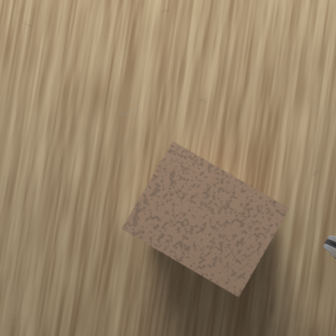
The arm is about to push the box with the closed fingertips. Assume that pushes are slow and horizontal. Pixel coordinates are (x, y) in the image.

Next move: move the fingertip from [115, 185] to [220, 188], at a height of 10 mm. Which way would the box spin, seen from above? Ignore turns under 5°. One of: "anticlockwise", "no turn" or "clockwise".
clockwise
